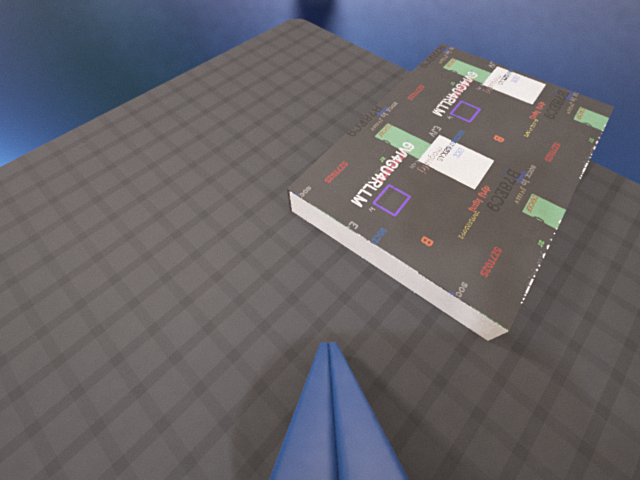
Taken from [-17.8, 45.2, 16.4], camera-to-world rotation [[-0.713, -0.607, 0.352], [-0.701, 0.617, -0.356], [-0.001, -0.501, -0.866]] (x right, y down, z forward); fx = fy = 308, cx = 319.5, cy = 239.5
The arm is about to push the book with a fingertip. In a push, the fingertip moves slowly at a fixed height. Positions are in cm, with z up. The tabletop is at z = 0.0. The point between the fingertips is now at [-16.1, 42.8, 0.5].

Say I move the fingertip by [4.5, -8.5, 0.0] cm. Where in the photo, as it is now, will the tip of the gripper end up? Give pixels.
[369, 200]

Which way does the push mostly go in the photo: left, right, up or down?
up

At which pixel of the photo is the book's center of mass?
[459, 156]

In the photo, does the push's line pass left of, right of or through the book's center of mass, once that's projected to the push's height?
Left of it

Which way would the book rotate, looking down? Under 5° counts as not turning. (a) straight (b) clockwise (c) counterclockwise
b

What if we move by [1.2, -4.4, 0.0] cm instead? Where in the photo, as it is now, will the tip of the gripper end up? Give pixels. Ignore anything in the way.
[366, 275]
